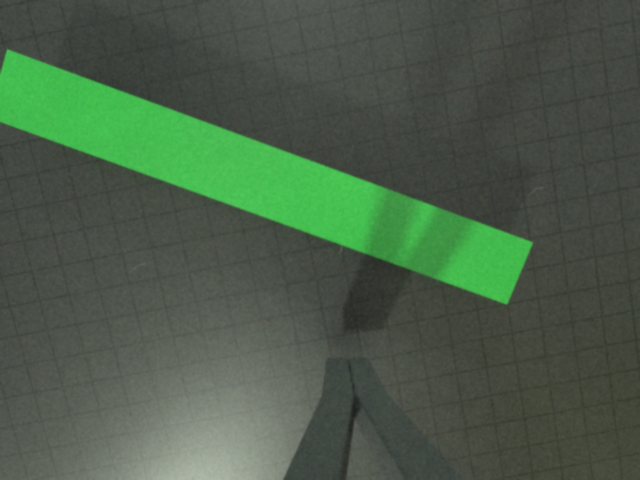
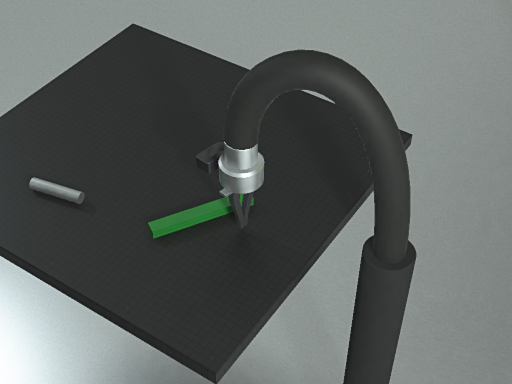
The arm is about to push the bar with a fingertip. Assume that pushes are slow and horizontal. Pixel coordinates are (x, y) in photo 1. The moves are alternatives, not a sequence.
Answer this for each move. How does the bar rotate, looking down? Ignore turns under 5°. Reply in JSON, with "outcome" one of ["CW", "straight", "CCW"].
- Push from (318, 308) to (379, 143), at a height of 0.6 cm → {"outcome": "CCW"}
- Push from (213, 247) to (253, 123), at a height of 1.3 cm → {"outcome": "CW"}
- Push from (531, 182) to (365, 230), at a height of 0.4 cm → {"outcome": "CW"}
